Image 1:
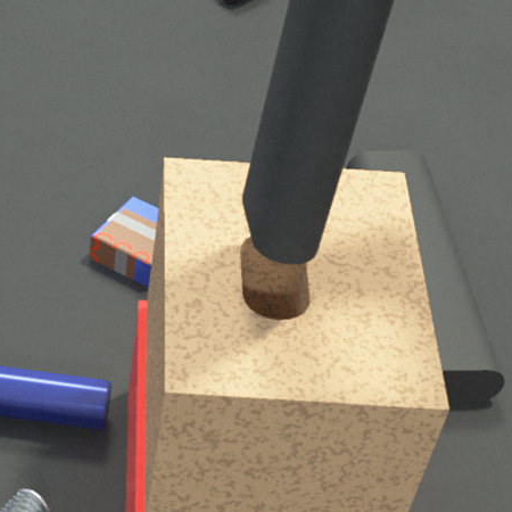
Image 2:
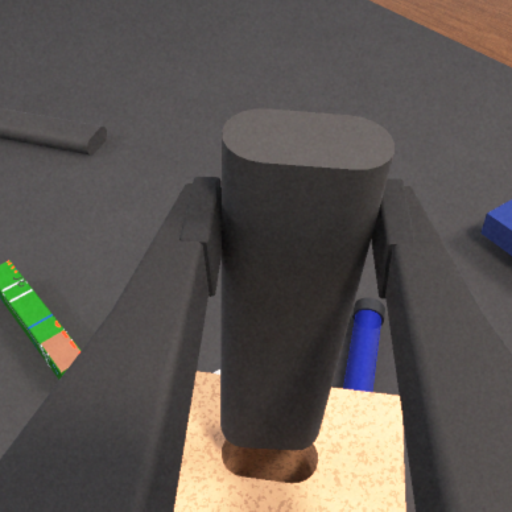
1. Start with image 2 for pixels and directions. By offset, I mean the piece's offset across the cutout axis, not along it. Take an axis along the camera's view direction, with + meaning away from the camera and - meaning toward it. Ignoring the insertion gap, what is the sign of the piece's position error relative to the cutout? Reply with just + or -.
+

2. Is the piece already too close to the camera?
No

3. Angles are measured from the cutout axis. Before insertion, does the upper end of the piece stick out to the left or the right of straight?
right

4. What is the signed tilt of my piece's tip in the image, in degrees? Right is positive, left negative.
-3.3°

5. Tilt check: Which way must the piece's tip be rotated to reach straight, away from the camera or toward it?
The tip must be rotated 3.8° toward the camera.

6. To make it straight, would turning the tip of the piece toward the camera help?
Yes

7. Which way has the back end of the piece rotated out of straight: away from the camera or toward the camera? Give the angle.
Toward the camera, 3.8°

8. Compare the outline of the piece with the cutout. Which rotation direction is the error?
Counterclockwise

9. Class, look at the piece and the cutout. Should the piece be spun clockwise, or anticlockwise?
clockwise
